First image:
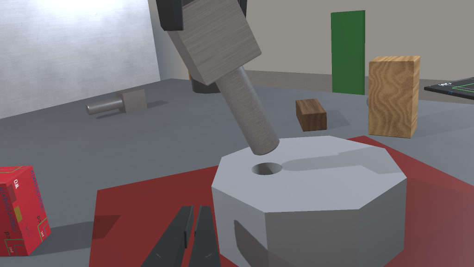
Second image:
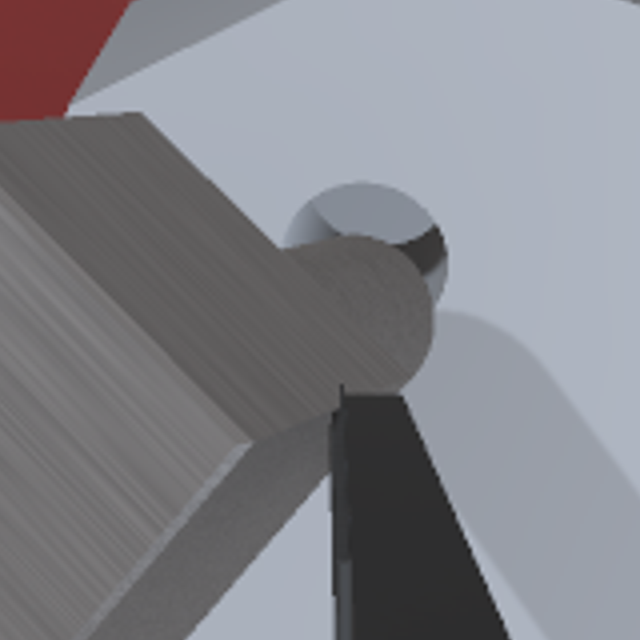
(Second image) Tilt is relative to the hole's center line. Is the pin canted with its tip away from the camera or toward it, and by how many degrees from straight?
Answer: Tip away from the camera, 12°
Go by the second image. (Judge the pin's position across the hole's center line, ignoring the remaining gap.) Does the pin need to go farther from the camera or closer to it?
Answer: Closer to the camera, by 0.7 mm.
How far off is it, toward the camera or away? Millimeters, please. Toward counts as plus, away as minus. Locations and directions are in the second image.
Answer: -0.7 mm
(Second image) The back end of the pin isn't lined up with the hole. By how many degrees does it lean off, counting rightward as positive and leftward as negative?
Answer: -18°
